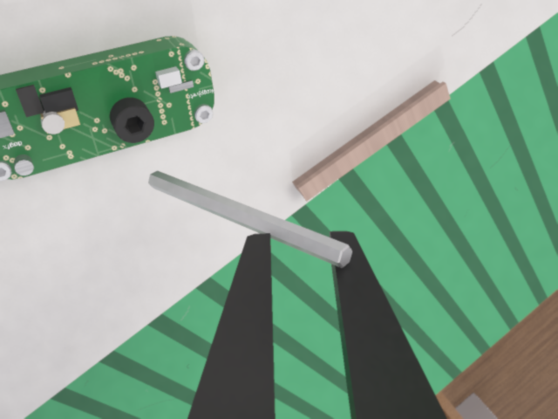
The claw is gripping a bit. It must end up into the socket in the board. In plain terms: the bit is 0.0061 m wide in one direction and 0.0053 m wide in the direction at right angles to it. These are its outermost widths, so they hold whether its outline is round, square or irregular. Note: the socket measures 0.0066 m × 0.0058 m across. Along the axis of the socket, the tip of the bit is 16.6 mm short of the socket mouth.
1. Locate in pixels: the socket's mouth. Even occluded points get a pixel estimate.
(134, 125)

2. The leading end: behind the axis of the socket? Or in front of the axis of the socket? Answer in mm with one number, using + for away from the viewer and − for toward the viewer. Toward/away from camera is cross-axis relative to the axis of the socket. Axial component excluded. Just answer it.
11.7

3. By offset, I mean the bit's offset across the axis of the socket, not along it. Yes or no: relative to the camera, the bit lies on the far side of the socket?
Yes

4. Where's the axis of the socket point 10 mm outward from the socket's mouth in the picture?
(142, 138)

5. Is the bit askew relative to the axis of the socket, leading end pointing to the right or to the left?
left

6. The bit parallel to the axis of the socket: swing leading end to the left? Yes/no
no

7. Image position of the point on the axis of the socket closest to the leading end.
(147, 147)

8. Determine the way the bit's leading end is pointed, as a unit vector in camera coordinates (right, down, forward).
[-0.75, -0.28, 0.60]

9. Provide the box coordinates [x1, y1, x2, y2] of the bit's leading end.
[147, 170, 161, 187]

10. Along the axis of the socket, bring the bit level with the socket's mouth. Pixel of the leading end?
(142, 156)

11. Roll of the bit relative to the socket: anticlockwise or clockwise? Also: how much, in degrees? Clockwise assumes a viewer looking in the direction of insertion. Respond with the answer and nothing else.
clockwise, 2°

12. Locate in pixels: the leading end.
(154, 179)

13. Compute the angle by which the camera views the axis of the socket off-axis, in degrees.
28°

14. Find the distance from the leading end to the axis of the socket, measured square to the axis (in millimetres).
12.0 mm
